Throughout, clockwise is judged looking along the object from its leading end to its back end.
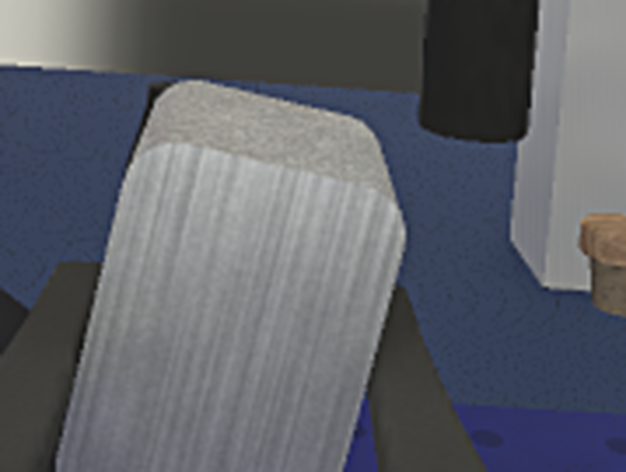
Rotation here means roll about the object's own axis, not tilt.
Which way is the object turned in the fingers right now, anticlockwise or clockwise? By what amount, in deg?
10° anticlockwise
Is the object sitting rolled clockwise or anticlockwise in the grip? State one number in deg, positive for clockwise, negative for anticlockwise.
-10
